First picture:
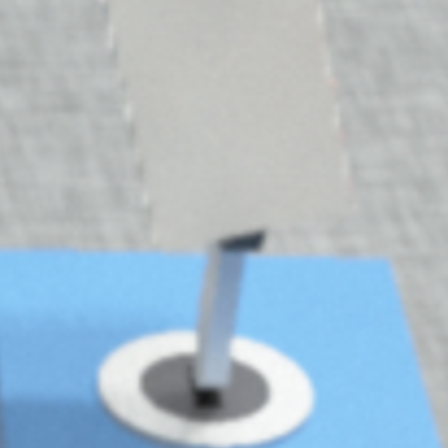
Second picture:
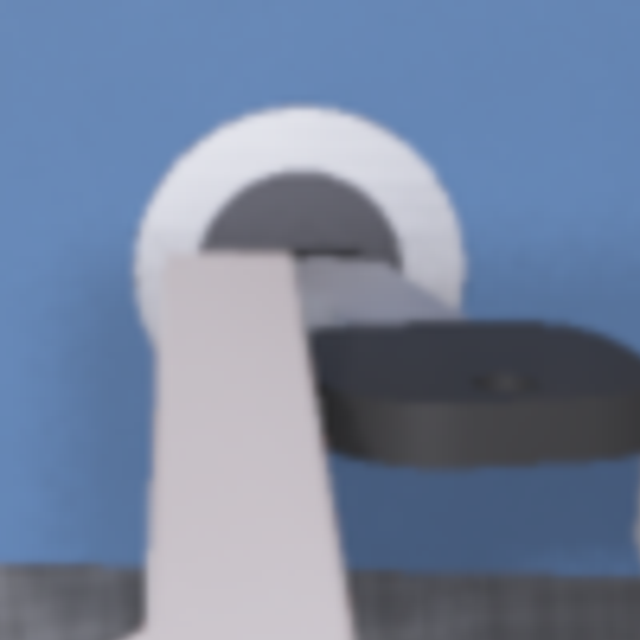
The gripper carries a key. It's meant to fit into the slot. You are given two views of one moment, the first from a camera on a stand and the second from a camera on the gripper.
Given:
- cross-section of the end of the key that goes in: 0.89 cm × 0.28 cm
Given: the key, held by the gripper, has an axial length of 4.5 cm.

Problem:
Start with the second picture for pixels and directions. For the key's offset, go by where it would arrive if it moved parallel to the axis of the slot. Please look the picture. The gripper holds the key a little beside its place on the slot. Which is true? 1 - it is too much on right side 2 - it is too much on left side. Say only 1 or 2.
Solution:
1

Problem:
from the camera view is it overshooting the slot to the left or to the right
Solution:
to the right

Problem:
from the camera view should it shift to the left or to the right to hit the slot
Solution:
to the left

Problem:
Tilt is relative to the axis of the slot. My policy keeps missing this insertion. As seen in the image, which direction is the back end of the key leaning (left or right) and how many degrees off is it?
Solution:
Right, 11 degrees

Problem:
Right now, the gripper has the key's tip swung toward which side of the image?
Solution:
Left
